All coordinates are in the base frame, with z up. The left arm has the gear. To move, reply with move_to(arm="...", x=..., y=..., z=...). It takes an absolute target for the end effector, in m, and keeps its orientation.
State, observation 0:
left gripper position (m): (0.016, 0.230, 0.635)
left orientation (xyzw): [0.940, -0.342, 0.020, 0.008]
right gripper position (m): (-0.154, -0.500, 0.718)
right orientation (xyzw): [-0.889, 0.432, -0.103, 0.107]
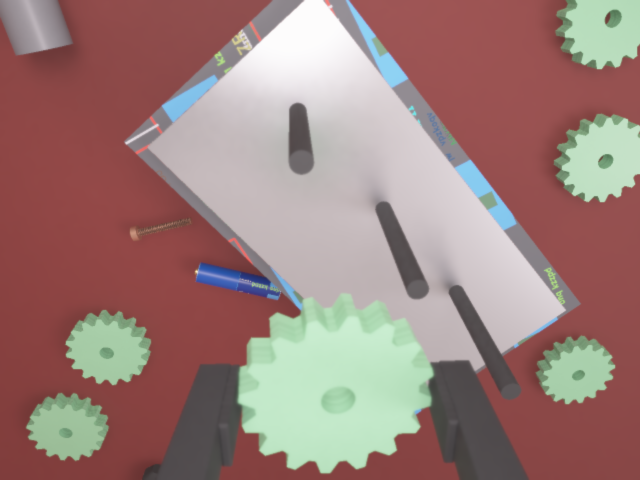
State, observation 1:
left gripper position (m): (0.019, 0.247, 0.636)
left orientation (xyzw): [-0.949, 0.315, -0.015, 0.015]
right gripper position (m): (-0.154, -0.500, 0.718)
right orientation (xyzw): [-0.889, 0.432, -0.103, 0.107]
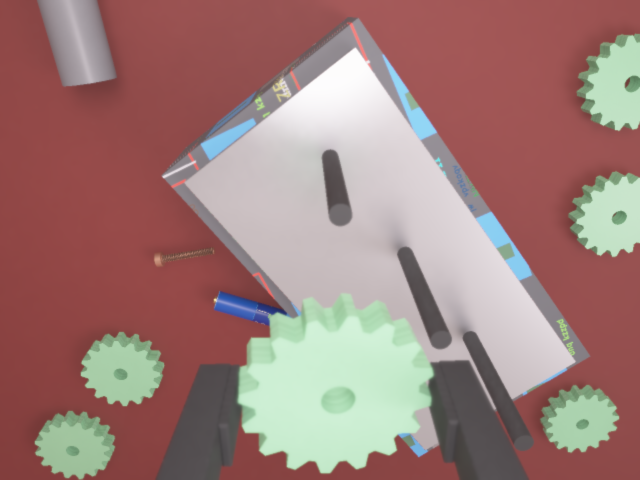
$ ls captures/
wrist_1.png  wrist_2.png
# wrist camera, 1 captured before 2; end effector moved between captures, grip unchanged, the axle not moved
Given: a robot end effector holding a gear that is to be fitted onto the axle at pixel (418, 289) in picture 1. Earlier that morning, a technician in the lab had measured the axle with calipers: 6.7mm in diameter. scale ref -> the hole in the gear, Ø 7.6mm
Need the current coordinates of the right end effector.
(-0.154, -0.500, 0.718)
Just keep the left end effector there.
move_to(arm="left", x=0.019, y=0.247, z=0.636)
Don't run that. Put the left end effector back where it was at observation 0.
move_to(arm="left", x=0.016, y=0.230, z=0.635)
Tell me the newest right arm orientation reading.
[-0.889, 0.432, -0.103, 0.107]
